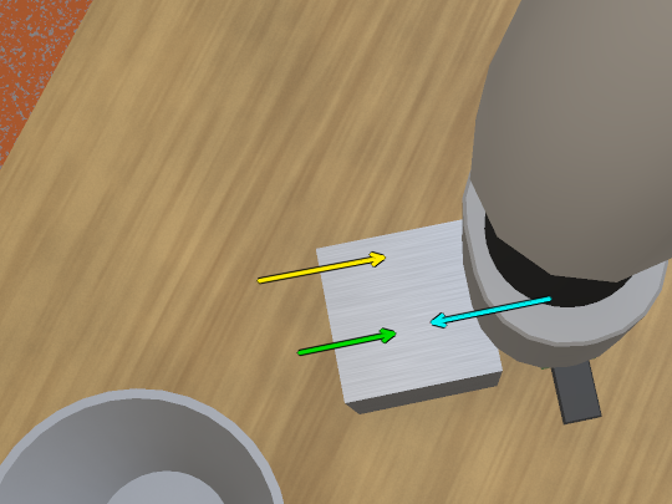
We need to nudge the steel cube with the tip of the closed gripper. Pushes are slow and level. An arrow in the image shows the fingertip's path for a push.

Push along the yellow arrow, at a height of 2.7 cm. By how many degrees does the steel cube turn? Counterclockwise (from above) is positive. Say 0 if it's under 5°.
-20

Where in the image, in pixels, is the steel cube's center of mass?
[411, 321]

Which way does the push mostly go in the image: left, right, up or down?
right

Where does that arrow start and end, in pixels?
From [259, 280] to [382, 257]
